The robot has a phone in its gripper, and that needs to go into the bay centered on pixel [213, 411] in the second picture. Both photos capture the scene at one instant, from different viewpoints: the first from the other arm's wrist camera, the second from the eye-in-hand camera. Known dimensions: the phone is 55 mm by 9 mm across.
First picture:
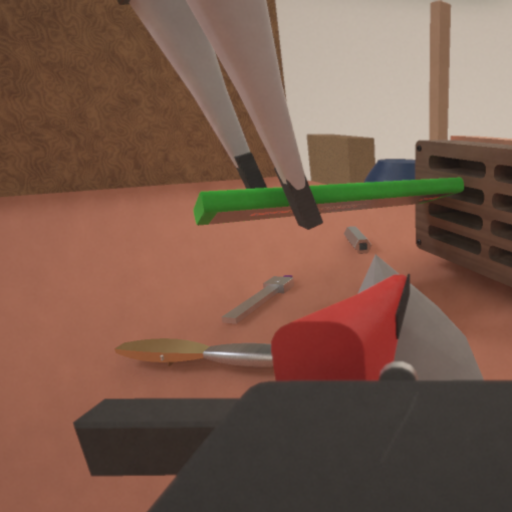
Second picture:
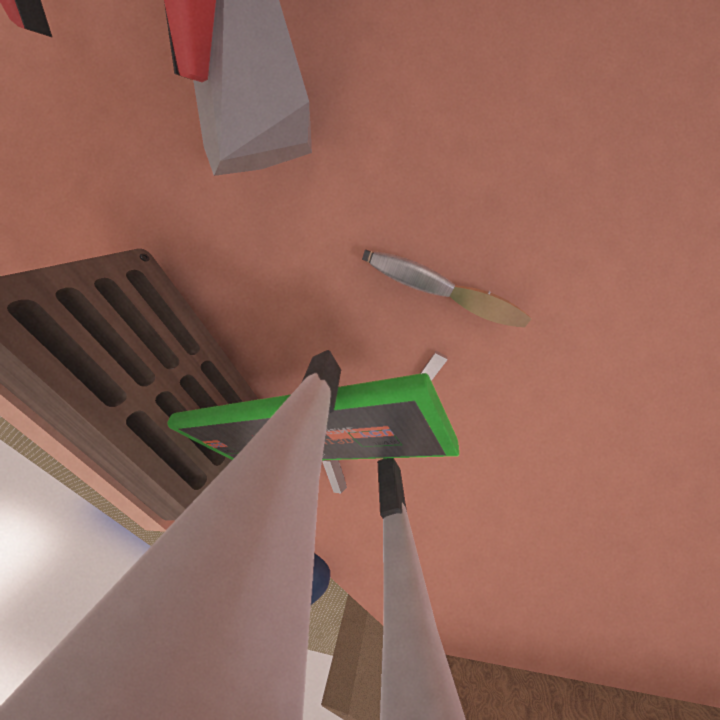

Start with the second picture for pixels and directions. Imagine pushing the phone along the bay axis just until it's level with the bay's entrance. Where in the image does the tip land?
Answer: (205, 440)

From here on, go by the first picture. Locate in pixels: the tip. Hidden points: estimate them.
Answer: (439, 191)

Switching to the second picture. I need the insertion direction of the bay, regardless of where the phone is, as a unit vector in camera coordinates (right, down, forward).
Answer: [-0.87, 0.24, 0.44]

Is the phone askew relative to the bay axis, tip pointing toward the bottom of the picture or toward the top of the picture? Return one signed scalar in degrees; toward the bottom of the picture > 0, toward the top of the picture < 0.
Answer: -3.4

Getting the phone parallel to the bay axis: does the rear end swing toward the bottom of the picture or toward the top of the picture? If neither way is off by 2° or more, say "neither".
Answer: up

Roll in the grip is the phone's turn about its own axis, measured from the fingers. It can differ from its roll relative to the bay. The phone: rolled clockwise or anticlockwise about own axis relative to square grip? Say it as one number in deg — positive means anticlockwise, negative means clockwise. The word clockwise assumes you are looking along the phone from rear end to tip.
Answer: 18.8

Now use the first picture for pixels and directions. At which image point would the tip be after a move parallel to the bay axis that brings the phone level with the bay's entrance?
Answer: (444, 190)

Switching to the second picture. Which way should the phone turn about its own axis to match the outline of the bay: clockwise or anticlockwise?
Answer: clockwise

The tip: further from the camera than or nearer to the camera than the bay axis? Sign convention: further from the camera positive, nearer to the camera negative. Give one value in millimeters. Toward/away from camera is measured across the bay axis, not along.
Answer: -7.2

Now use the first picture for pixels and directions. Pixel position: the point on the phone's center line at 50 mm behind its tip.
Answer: (371, 196)

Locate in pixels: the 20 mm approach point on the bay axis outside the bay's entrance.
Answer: (430, 219)

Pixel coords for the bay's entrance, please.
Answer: (453, 215)

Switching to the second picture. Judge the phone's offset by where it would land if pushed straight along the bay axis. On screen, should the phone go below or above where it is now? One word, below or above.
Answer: above

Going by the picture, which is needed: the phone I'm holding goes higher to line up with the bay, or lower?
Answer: higher

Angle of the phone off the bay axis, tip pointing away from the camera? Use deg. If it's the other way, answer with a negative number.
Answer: -1.8

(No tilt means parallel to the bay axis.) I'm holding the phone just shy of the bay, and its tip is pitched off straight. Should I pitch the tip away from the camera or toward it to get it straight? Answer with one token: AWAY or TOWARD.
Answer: AWAY

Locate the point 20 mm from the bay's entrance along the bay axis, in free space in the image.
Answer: (233, 406)

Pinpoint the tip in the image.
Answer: (210, 439)
